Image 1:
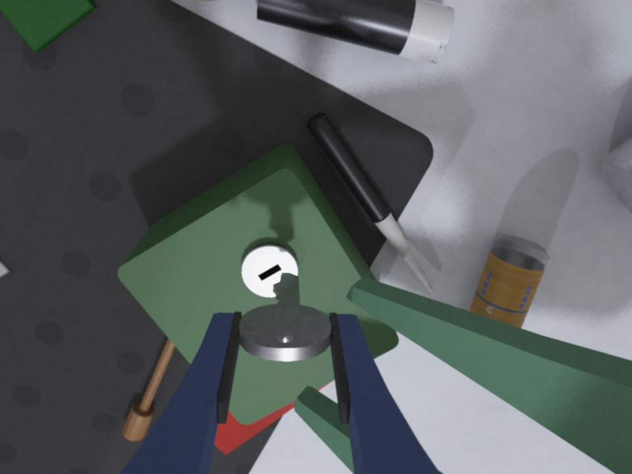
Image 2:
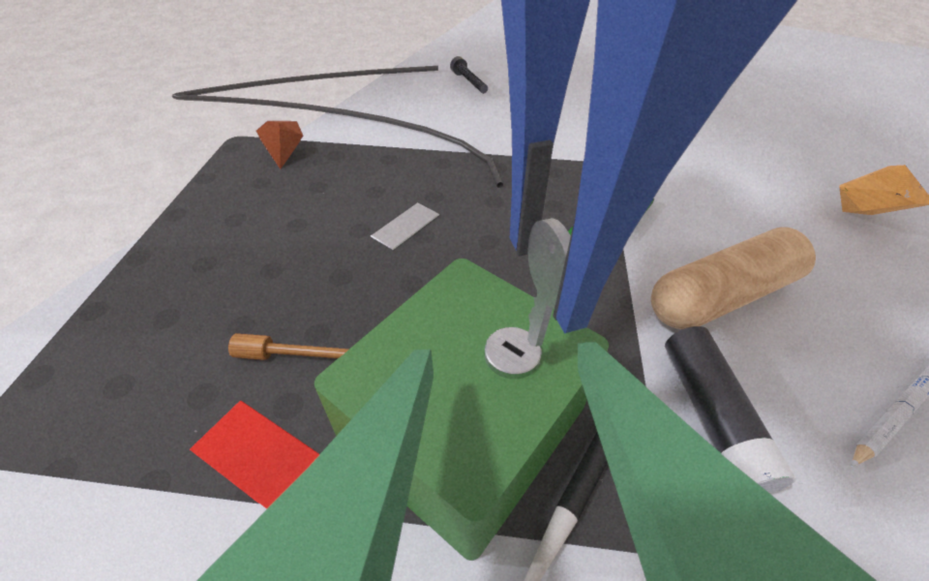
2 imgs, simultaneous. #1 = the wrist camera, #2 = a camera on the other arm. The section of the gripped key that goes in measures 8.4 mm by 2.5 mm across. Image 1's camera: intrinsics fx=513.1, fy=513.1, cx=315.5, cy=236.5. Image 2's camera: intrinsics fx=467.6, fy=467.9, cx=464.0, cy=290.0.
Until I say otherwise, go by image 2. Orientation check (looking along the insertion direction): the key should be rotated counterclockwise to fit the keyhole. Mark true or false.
True
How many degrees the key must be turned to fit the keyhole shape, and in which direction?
33° counterclockwise
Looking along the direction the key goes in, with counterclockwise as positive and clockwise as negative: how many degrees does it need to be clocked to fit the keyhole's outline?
33°
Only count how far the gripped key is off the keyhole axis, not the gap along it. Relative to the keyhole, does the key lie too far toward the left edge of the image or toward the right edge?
It lies too far toward the right edge.
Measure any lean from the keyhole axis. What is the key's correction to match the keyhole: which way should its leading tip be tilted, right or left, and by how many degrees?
Right, 2 degrees
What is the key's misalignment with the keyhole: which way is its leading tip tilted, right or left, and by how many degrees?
Left, 2 degrees
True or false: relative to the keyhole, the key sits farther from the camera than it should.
False
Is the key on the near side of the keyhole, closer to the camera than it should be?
Yes
